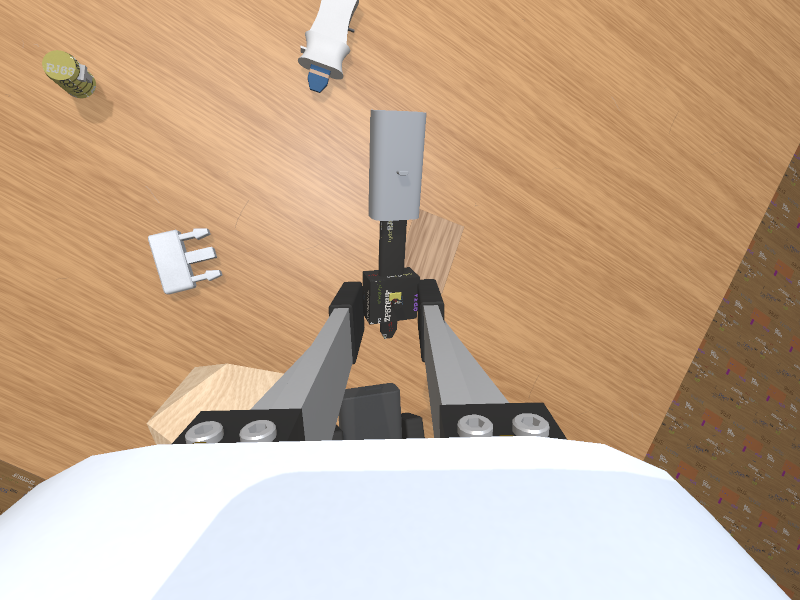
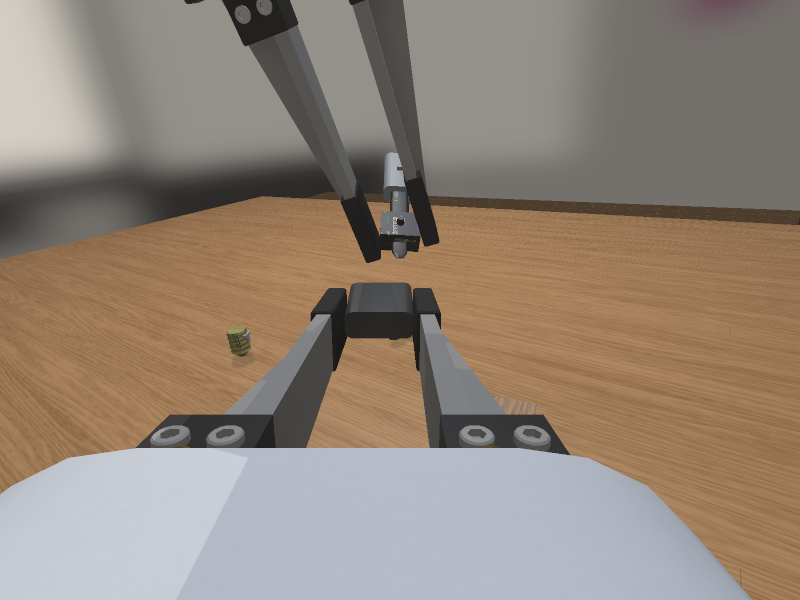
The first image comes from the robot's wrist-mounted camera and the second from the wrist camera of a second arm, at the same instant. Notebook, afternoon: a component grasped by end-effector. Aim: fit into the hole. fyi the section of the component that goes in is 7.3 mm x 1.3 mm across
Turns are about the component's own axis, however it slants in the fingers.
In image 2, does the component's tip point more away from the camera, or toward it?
Toward
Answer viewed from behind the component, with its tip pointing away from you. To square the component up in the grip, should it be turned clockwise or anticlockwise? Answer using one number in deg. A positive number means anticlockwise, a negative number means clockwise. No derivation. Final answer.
-21
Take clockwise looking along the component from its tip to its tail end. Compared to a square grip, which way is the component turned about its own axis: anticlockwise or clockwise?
Clockwise
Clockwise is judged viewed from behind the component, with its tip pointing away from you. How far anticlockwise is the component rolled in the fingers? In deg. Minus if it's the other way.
21
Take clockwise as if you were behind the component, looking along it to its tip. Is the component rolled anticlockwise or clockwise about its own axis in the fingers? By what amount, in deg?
21° anticlockwise
